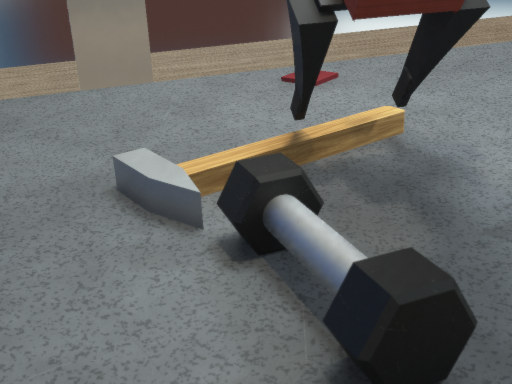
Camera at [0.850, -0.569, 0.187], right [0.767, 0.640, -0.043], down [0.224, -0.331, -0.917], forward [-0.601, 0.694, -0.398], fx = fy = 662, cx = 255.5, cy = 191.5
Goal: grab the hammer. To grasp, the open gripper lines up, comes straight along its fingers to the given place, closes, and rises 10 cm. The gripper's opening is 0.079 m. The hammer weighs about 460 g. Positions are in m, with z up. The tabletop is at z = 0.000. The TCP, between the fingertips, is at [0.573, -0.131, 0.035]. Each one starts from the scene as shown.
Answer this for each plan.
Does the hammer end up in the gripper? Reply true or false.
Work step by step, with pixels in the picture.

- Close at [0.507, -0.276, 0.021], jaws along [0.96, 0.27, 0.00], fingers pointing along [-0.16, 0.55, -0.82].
Open fingertips: [114, 155] and [209, 166]
Their height above the table: 0.021 m
Way in: clear.
The fingers overlap it by 0.009 m from their tips.
They meet a corner or a slope.
That's too steep for friction to hold.
Answer: false

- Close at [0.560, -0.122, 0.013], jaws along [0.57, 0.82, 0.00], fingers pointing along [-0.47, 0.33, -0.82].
Open fingertips: [296, 133] and [384, 122]
Their height above the table: 0.013 m
Way in: a finger hits the hammer at [293, 131].
Answer: false
